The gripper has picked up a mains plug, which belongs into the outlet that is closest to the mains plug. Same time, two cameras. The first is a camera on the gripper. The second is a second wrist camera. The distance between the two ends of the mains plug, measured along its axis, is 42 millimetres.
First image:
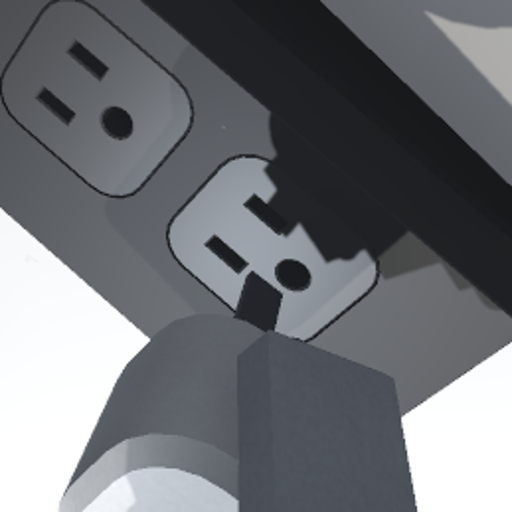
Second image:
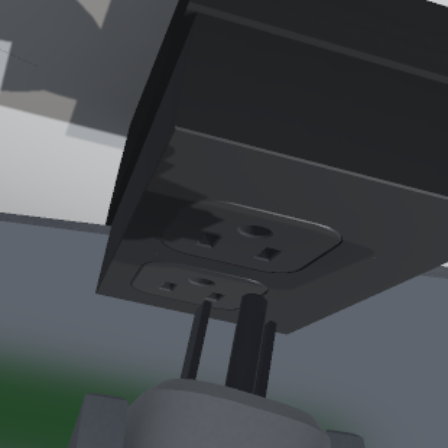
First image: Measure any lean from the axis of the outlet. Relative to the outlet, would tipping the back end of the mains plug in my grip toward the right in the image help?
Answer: No
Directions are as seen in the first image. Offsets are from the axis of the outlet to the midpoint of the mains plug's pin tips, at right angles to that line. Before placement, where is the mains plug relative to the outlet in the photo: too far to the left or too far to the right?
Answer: It's too far to the right.
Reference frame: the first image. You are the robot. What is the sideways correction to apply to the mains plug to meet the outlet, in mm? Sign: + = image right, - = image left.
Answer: -5 mm
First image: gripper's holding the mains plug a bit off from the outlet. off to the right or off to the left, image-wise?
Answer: to the right
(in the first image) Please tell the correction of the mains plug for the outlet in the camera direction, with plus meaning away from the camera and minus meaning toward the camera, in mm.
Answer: -1 mm
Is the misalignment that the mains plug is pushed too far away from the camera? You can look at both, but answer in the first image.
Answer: Yes
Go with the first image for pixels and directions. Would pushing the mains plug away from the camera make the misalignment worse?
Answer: Yes
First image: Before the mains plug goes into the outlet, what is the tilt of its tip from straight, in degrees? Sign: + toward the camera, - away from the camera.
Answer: -3°
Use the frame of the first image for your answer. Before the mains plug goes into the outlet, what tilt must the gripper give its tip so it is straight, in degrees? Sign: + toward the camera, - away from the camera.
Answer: +3°
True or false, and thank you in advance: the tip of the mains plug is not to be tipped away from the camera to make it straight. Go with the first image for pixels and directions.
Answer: True
